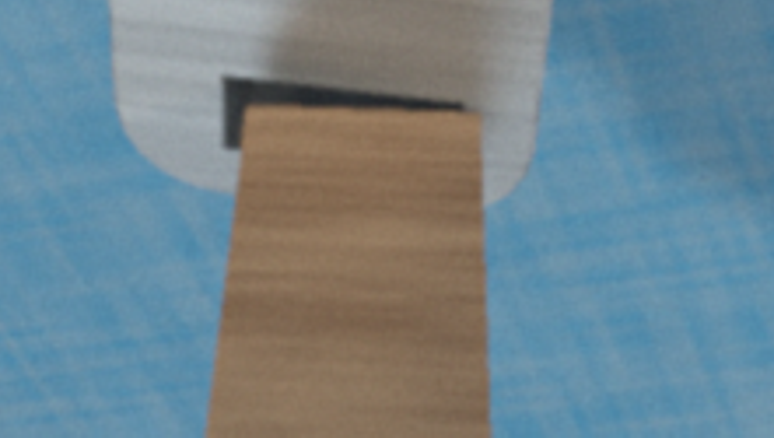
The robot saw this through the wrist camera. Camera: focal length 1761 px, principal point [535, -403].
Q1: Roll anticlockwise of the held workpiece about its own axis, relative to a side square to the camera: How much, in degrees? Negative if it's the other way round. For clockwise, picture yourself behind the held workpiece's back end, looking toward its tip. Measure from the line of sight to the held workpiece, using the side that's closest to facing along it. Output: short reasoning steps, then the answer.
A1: Across its tip, its midline runs from [252, 138] to [471, 145]
Square to the camera, that would run from [252, 139] to [471, 144]
So it's rolled about 1° clockwise
So: -1

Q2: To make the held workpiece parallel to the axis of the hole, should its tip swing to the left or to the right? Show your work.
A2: Tip at [362, 141]
20 mm back along its center line: [351, 370]
If it were straight, that would be at [312, 381]
The difference has a component of 35.3 px to the right
At about 15.32 px/mm, that's 35.3 / 15.32 = 2.3 mm
Its back end leans asin(2.3 / 20) = 7° that way, so its tip points to the left
So: Right

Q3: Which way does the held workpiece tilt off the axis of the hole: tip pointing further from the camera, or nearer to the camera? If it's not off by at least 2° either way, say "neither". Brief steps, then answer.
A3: If it were straight, the held workpiece would be seen about 50° from end-on
It's seen about 45° from end-on
Its back end leans 50 - 45 = 5° nearer to the camera, so its tip points further from the camera
So: Further
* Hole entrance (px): [341, 126]
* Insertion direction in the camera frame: [0.08, -0.52, 0.85]
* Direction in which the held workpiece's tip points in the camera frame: [-0.05, -0.47, 0.88]
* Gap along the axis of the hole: 1.4 mm
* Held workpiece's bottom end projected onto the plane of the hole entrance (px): [365, 127]
